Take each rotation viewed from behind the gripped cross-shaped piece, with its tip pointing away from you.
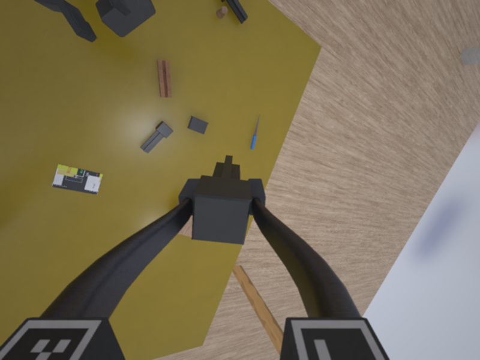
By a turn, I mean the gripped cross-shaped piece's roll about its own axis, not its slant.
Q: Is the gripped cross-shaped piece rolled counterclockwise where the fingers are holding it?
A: No
